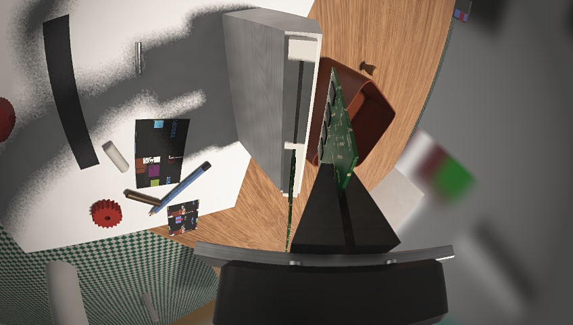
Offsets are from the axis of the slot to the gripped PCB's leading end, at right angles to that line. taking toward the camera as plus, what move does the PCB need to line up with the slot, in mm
+3.2 mm

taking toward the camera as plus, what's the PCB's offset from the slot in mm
-3.2 mm

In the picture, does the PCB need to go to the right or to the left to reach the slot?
It needs to go to the left.

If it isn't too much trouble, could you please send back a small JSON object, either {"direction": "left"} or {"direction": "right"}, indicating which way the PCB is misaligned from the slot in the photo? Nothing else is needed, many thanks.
{"direction": "right"}
